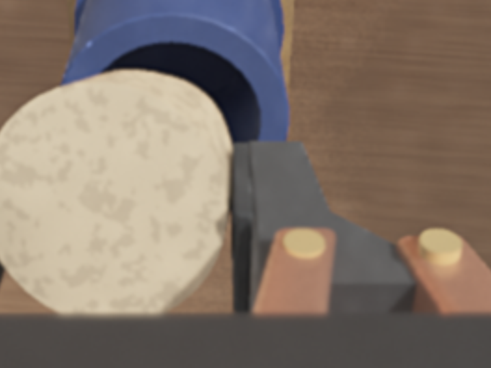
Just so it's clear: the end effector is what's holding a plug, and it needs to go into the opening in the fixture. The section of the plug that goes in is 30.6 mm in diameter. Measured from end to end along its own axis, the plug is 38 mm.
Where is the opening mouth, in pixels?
[172, 123]
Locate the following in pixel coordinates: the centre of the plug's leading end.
[158, 145]
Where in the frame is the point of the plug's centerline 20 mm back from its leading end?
[133, 173]
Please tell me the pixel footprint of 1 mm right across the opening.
5.7
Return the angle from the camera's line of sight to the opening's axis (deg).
30
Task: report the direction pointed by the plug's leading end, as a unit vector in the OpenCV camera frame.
[0.14, -0.26, 0.96]
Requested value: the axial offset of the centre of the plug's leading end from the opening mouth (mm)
4.8
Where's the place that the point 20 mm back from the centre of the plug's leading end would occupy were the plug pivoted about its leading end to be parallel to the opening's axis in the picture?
[152, 213]
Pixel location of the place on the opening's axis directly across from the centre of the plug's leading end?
[172, 137]
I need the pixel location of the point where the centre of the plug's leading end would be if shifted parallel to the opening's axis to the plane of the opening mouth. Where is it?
[160, 131]
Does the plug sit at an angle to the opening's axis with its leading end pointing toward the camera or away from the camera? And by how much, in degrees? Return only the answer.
18° away
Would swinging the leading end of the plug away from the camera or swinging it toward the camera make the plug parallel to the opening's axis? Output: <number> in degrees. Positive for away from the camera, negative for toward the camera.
-18
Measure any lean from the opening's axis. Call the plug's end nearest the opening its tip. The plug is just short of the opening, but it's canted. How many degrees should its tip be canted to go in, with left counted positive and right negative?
+10°
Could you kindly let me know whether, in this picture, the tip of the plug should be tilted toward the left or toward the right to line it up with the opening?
The tip should be tilted toward the left.
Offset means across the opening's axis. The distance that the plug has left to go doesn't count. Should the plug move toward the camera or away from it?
toward
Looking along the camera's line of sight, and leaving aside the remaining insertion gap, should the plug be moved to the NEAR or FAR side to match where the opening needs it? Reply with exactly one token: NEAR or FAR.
NEAR
